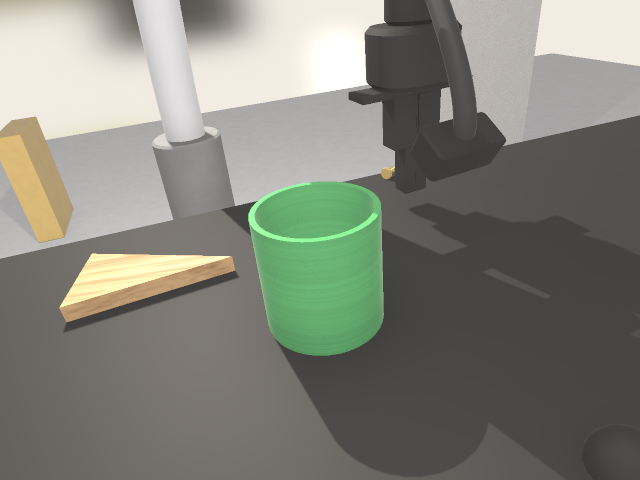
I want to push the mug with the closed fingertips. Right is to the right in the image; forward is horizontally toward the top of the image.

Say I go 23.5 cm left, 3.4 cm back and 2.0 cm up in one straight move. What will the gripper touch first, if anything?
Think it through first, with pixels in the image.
Path of the gripper's tip: (410, 188) to (133, 207)
Height above the table: 1.6 cm to 3.6 cm
After 5.2 cm, the body of the gripper hits the mug at (349, 184).
Answer: The mug
